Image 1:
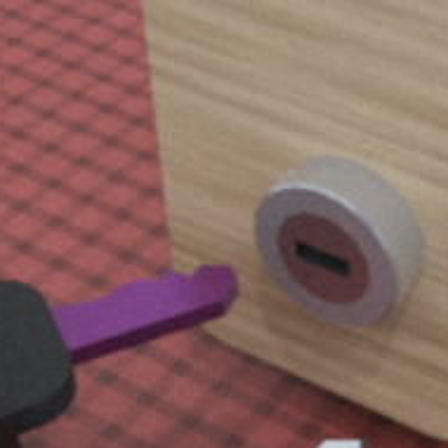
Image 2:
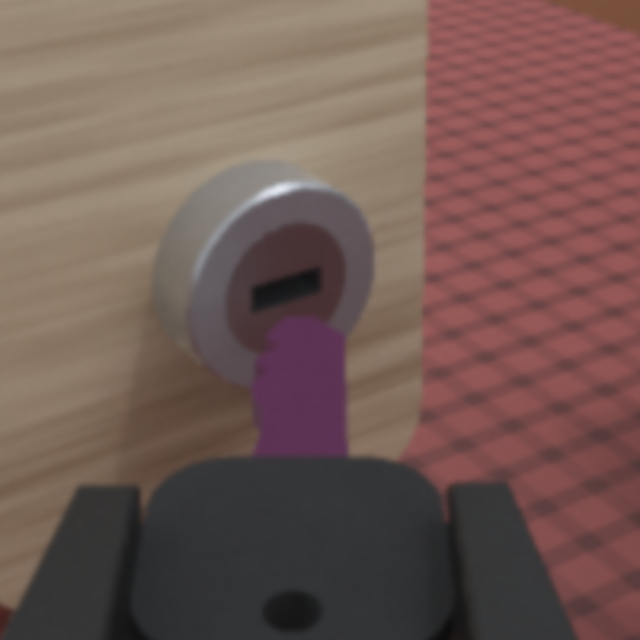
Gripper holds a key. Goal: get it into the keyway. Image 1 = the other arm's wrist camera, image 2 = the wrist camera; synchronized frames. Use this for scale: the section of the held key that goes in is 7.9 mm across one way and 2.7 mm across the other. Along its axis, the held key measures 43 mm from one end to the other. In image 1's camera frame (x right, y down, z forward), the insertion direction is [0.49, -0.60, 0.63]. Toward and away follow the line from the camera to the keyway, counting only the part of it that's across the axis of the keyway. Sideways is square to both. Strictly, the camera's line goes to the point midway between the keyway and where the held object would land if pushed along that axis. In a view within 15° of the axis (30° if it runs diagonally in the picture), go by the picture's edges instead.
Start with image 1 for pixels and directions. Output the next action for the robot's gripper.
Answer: Tilt the key's back end 25.9 degrees toward the bottom of the picture and 21.5 degrees nearer to the camera, pivoting on its tip. Shift the key 6 mm toward the bottom of the picture and 1 mm nearer to the camera. Then guide it straight in.
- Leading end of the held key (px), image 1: [235, 280]
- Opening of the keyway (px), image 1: [322, 259]
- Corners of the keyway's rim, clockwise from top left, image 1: [295, 239], [350, 261], [350, 279], [296, 257]
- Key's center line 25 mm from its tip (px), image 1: [29, 346]
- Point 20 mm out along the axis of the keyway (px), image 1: [230, 354]
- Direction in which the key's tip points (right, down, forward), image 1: [0.89, -0.32, 0.33]
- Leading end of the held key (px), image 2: [300, 330]
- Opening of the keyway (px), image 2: [286, 289]
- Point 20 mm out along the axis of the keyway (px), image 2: [408, 375]
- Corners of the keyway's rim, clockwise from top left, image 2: [250, 286], [321, 265], [321, 291], [251, 314]
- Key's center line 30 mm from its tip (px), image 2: [294, 548]
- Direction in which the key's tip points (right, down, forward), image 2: [-0.02, -0.43, 0.90]
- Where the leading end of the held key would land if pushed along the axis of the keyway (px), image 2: [237, 283]
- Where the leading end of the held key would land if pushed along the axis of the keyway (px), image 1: [286, 230]
